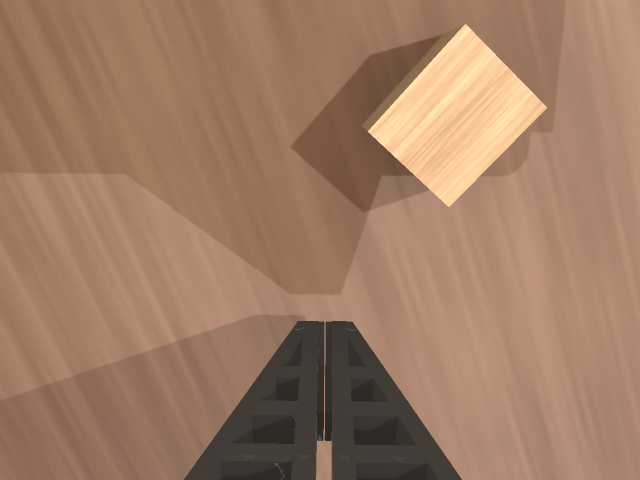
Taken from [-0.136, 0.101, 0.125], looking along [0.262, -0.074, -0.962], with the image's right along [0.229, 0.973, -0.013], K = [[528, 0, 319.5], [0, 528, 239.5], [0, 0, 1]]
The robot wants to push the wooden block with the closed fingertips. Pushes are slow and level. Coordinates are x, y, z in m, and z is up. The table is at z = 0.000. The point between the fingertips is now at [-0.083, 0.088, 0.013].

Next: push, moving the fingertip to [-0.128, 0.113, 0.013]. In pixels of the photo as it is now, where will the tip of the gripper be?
[389, 118]

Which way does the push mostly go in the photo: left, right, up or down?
up

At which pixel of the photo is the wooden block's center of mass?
[445, 117]

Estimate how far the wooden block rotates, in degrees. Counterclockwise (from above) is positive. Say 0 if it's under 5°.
-23

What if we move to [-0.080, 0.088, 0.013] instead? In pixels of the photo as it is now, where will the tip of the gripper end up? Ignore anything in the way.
[327, 344]

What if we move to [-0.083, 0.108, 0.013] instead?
[408, 317]
